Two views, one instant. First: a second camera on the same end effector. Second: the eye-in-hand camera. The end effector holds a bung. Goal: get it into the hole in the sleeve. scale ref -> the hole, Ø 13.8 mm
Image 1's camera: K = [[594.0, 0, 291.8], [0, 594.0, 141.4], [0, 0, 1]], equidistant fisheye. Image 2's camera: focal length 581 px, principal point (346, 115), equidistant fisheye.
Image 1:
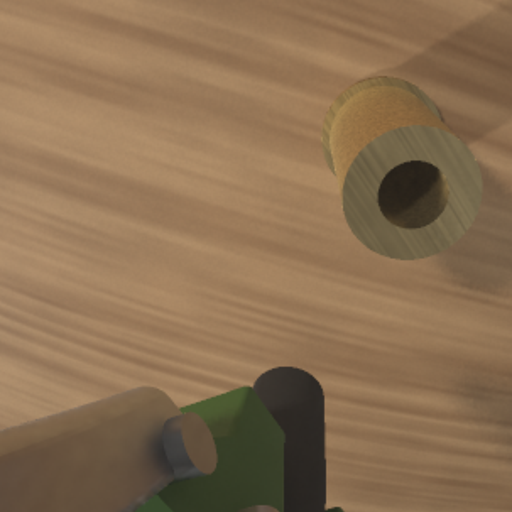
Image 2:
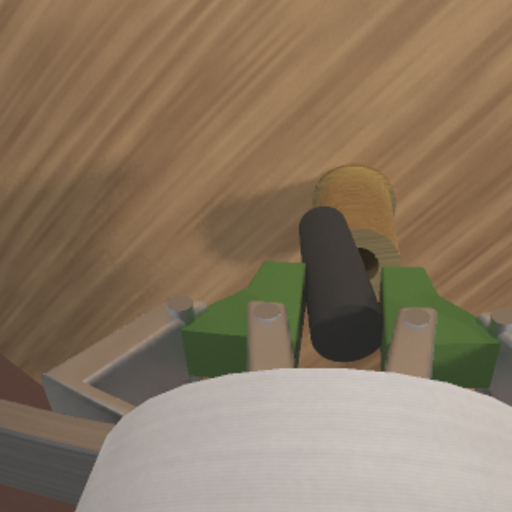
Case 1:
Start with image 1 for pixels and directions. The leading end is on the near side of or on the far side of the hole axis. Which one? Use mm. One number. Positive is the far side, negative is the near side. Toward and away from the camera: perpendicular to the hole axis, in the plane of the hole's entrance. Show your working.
Image 1: leading end at (287, 397), hole at (413, 195)
Image 2: leading end at (322, 227), hole at (356, 266)
Let g be the gap along the axis, d the offset away from image 1's camera, and s the offset to the right in image 1
s ≈ -27.5 mm
In image 1 it looks 19.3 mm out along the axis: 0.4 g + 0.87 d + 0.28 s = 19.3
In image 2 it looks -9.5 mm out along the axis: 0.56 g - 0.26 d + 0.78 s = -9.5
Solving: g = 29.5 mm, d = 17.5 mm
=> 17.5
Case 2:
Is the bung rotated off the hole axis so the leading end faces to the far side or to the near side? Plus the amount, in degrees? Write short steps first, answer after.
If it were straight, the bung would be seen about 40° from end-on
It's seen about 33° from end-on
Its back end leans 40 - 33 = 7° to the near side, so its leading end points to the far side
=> far side, 7 deg
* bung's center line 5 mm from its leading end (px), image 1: (284, 414)
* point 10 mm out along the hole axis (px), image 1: (424, 215)
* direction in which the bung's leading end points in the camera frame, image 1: [0.08, -0.14, 0.99]
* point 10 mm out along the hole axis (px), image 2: (357, 285)
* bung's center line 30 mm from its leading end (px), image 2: (341, 303)
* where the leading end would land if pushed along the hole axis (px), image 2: (325, 174)
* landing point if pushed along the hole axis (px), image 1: (289, 301)
